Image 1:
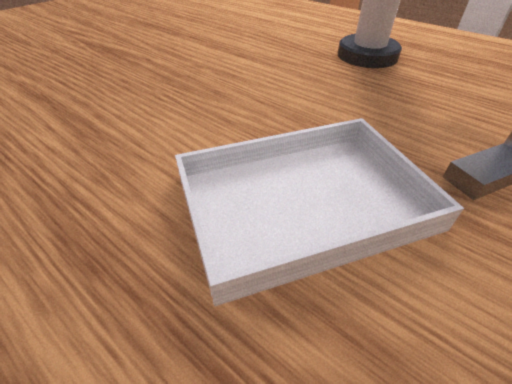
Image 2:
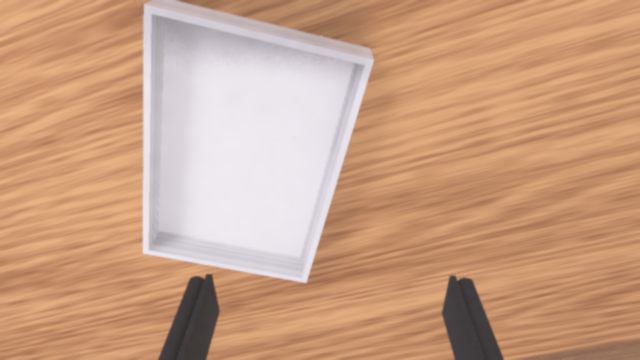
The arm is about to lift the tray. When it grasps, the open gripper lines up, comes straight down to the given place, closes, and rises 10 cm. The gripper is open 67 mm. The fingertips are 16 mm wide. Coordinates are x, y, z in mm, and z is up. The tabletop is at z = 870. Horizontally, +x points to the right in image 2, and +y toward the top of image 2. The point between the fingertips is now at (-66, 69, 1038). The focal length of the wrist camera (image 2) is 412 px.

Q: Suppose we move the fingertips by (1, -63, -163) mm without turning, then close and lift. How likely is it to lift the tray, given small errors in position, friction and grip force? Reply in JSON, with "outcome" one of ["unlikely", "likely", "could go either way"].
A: {"outcome": "likely"}

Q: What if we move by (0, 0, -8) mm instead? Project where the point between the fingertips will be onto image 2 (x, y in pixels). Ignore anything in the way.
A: (330, 273)

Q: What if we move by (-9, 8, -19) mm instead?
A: (303, 231)
